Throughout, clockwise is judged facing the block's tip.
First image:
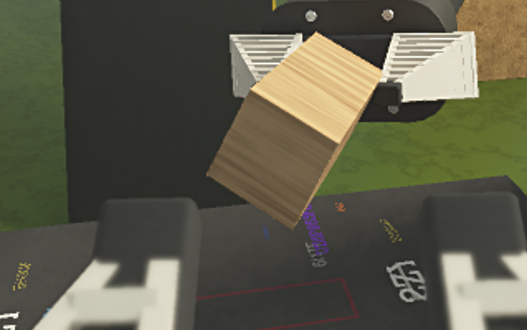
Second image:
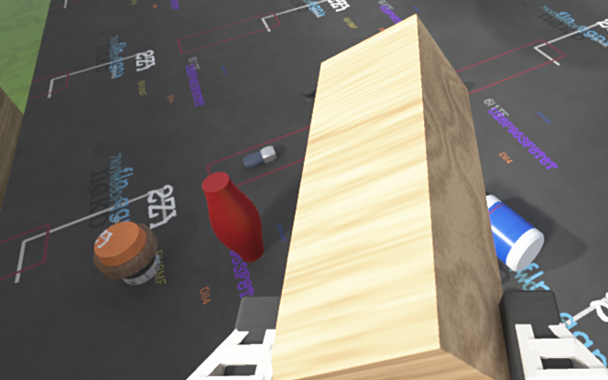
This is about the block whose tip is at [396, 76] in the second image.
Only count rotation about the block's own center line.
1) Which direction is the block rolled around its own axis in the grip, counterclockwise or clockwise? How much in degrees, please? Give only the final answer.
31 degrees clockwise
